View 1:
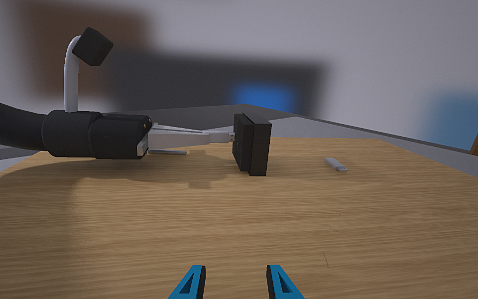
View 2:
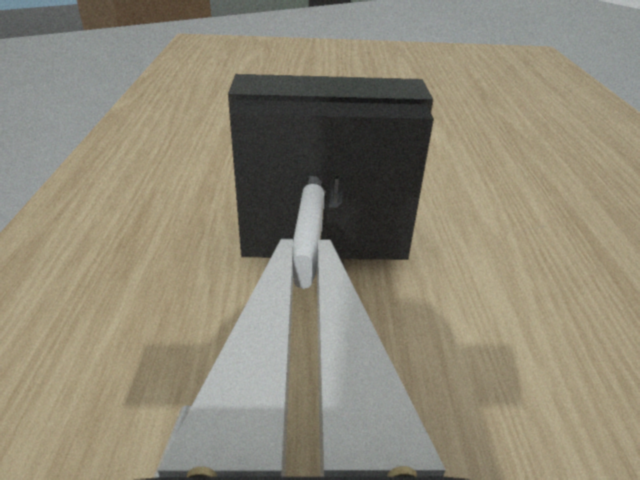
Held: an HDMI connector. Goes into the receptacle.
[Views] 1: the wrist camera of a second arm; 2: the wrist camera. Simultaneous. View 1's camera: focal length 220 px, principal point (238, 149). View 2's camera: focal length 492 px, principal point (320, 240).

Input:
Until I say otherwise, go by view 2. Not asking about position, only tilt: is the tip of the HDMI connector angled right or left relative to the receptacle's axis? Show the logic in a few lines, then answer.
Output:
Tip at (315, 191)
30 mm back along its center line: (307, 238)
If it were straight, that would be at (316, 237)
The difference has a component of 8.1 px left
At about 2.91 px/mm, that's 8.1 / 2.91 = 2.8 mm
Its rear end leans asin(2.8 / 30) = 5° that way, so its tip points right
So: Right

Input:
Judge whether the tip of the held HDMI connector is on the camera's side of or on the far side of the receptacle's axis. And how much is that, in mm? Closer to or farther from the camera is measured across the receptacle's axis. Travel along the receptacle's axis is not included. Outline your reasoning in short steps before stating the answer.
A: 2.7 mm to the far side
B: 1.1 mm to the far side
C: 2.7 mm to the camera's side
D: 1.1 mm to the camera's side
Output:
View 2: tip at (315, 191), receptacle at (336, 192)
View 1: tip at (234, 137), receptacle at (237, 140)
Let g be the gap along the axis, d the offset away from view 2's camera, and s the offset to the right in view 2
s ≈ -8.3 mm
In view 2 it looks -0.9 mm out along the axis: 0.52 g + 0.85 d + 0.03 s = -0.9
In view 1 it looks 4.5 mm out along the axis: 0.98 g + 0.04 d - 0.19 s = 4.5
Solving: g = 3.1 mm, d = -2.7 mm
So: C

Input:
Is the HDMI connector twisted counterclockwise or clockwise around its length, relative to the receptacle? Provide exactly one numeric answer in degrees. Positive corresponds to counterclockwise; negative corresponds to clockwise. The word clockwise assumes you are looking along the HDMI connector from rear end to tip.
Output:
0
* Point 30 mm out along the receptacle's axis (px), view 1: (217, 140)
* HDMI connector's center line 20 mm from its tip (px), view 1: (221, 137)
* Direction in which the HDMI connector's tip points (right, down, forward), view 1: [0.99, 0.01, 0.10]
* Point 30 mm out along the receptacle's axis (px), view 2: (339, 236)
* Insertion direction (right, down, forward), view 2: [-0.02, -0.60, 0.80]
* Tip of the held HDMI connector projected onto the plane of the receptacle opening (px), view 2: (315, 187)
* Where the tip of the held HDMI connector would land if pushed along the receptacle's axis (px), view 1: (236, 137)

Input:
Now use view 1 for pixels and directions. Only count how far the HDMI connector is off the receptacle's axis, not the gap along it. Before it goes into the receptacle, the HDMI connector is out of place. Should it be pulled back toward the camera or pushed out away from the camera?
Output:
Pulled back

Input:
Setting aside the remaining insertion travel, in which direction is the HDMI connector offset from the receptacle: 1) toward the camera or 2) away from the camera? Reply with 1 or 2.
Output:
2

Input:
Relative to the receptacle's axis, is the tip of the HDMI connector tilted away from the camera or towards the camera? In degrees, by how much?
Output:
Towards, 5°

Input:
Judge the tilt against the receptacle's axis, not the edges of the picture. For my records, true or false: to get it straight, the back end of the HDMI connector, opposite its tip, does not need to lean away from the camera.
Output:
True
